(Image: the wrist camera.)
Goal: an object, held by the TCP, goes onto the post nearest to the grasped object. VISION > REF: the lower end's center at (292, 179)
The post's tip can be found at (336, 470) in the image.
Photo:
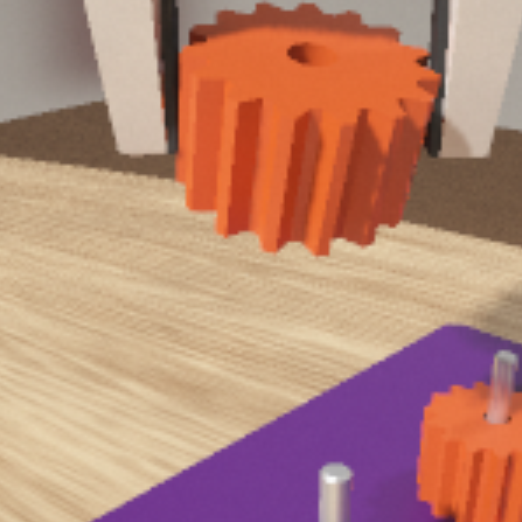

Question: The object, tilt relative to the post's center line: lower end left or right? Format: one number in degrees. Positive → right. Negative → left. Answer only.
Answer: -8

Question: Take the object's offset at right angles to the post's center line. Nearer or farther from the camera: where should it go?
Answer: nearer

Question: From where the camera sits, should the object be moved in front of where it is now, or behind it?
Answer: in front

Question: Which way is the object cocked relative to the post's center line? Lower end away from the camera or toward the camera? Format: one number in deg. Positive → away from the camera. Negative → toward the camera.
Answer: 23

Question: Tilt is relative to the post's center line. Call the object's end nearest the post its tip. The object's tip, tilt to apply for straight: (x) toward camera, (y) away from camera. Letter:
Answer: x

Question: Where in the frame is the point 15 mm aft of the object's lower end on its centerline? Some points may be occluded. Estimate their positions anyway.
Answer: (305, 96)

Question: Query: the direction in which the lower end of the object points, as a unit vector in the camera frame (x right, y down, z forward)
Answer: [-0.13, 0.60, 0.78]

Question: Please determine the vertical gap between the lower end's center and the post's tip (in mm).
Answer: 50 mm

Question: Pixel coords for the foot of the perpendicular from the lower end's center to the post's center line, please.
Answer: (345, 188)

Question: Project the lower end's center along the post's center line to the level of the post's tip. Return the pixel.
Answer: (292, 452)

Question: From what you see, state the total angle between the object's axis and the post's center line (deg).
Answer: 24°
